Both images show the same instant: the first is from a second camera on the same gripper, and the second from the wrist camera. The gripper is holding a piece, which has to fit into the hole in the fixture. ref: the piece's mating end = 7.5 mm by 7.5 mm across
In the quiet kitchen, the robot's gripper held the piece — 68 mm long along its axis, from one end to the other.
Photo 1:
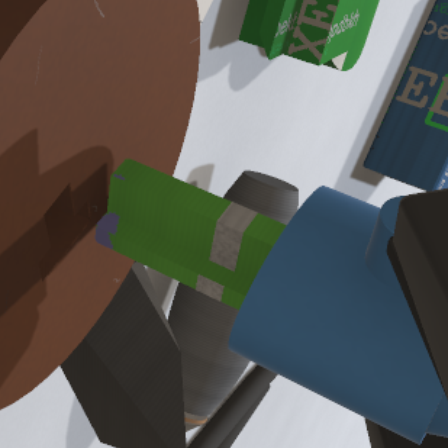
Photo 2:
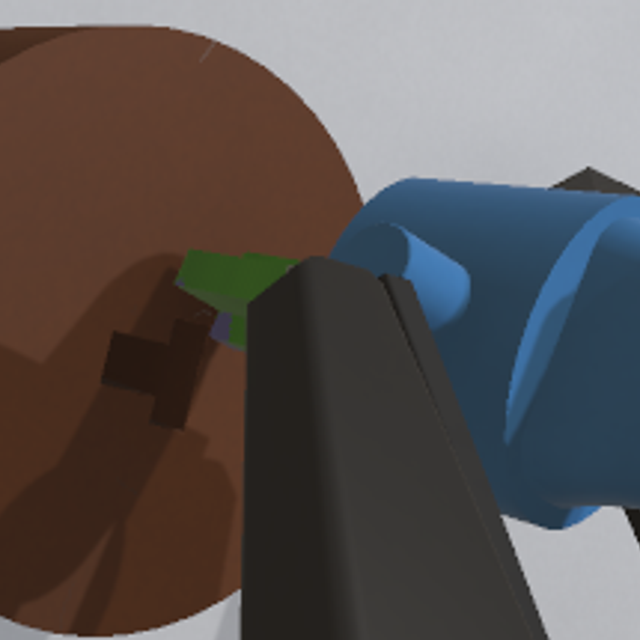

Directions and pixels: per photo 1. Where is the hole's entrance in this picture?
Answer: (62, 225)
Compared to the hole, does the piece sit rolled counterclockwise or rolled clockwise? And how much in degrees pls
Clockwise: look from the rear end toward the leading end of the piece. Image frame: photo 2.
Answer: Clockwise, 12°
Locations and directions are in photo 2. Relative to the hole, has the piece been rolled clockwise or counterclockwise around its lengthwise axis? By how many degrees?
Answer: Clockwise, 12°
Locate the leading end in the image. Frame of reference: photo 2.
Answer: (213, 285)
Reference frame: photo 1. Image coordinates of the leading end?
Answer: (115, 193)
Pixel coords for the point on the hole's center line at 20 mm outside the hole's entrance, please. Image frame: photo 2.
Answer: (328, 428)
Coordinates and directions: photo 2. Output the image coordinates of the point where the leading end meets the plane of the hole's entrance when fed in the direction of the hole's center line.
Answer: (205, 284)
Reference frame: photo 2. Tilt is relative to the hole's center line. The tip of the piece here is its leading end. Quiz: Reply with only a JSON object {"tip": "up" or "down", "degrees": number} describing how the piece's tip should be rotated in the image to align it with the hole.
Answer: {"tip": "up", "degrees": 2}
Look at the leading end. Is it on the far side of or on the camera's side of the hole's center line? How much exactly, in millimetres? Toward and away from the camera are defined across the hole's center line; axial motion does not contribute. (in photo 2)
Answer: Far side, 3 mm
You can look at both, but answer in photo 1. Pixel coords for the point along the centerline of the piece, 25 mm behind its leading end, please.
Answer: (365, 304)
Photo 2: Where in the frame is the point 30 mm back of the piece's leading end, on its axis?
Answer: (545, 350)
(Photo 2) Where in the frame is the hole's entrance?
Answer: (152, 368)
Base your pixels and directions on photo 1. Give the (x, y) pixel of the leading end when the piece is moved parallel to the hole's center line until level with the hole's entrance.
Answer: (107, 189)
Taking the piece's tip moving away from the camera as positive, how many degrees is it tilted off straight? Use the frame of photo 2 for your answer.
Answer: -3°
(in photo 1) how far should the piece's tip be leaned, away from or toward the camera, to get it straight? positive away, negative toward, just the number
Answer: +4°
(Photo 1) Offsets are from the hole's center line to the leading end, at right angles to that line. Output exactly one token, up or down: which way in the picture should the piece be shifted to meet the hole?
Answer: down
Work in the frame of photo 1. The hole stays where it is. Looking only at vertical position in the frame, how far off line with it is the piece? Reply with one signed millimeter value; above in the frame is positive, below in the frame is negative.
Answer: +5 mm
